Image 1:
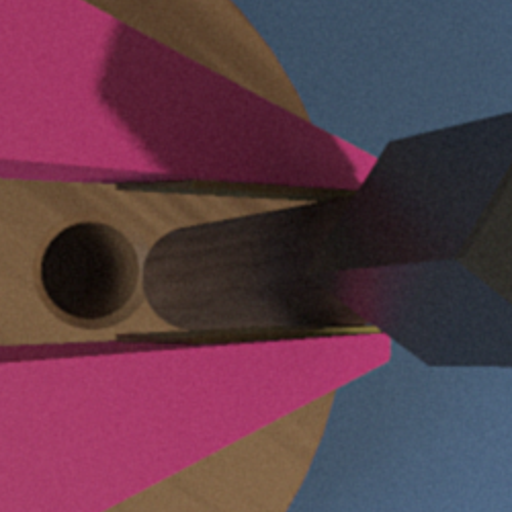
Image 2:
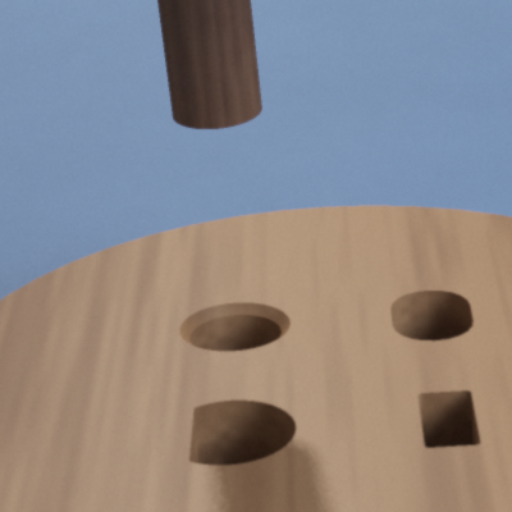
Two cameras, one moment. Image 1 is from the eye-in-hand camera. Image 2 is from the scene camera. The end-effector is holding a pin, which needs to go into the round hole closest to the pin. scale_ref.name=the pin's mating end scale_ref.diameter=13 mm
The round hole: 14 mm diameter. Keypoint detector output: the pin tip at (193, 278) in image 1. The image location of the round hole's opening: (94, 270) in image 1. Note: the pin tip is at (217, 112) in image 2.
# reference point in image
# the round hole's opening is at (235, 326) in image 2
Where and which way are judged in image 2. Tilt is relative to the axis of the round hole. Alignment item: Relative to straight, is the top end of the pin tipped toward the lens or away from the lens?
The top end is tipped 2.2° toward the lens.

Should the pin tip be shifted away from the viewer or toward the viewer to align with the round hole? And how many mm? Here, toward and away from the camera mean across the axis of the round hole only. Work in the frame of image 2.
Toward, 1.6 mm
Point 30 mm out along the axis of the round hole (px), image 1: (171, 271)
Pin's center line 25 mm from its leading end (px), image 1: (275, 269)
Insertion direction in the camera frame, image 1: [-0.61, 0.00, 0.79]
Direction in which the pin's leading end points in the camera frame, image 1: [-0.60, 0.05, 0.80]
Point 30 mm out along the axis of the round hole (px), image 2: (219, 141)
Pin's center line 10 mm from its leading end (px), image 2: (209, 46)
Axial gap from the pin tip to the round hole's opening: 33.9 mm
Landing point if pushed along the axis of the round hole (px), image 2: (234, 321)
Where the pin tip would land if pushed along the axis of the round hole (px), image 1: (103, 276)

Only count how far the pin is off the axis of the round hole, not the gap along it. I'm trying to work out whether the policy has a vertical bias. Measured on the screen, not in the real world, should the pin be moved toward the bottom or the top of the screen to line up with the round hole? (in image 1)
Top

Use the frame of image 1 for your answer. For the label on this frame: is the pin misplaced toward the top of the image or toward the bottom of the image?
Bottom
